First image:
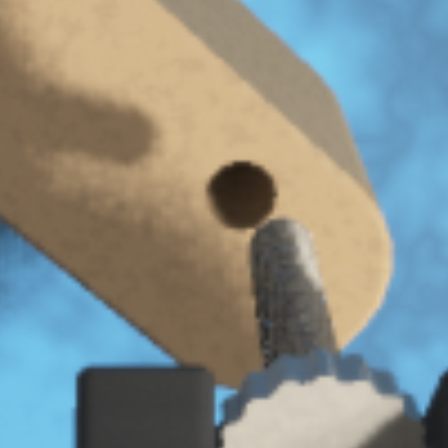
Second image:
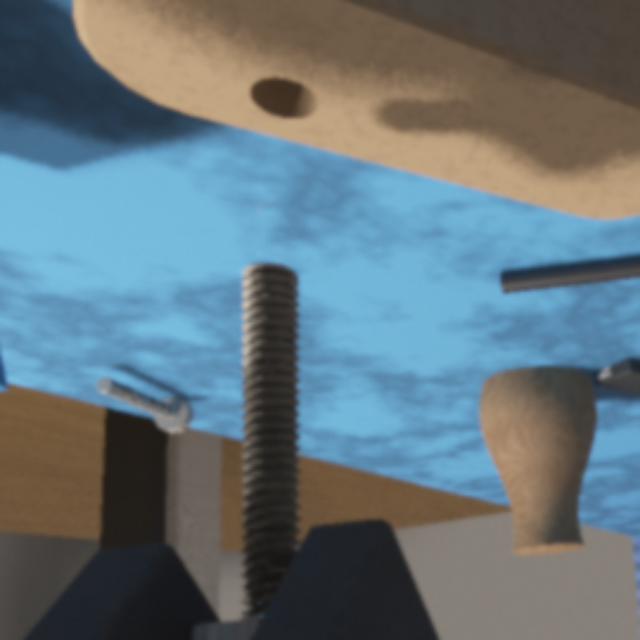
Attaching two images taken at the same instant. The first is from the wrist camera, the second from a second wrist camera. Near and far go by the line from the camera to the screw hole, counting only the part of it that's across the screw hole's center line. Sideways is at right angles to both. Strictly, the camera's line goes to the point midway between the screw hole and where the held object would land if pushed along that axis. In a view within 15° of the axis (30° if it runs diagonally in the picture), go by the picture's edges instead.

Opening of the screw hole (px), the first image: [241, 195]
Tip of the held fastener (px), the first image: [280, 247]
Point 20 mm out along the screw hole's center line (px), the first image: [249, 263]
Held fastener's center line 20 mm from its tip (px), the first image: [296, 335]
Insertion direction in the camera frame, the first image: [0.00, -0.49, 0.87]
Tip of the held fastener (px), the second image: [271, 272]
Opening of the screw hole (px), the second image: [284, 99]
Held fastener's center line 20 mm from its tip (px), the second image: [271, 442]
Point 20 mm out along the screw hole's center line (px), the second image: [285, 257]
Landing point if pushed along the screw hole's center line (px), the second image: [270, 112]
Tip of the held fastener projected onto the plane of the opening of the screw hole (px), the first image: [268, 179]
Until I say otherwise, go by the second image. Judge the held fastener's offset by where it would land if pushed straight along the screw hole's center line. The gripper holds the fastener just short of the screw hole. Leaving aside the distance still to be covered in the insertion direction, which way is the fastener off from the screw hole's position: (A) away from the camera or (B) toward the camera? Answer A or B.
A
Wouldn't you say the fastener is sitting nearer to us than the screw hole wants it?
No
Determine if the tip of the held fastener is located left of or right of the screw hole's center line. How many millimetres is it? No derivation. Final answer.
Left, 1.5 mm
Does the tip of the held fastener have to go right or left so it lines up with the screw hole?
Right
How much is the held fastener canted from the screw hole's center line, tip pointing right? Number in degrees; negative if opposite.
0
